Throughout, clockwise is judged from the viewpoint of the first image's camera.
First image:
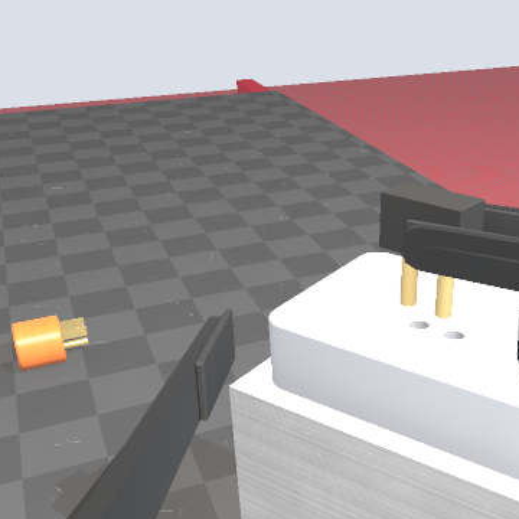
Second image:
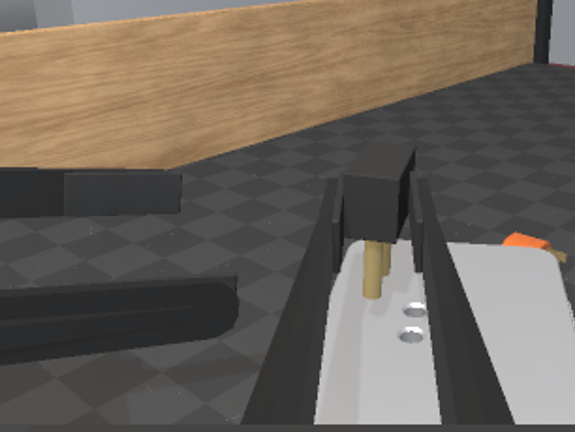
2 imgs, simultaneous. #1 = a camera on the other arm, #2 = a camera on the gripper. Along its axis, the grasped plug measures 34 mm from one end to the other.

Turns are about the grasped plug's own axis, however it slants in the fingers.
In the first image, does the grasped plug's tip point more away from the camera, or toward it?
away
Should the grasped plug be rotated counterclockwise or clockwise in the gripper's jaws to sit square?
counterclockwise
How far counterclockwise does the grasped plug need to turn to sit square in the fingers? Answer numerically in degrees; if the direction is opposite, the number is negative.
11
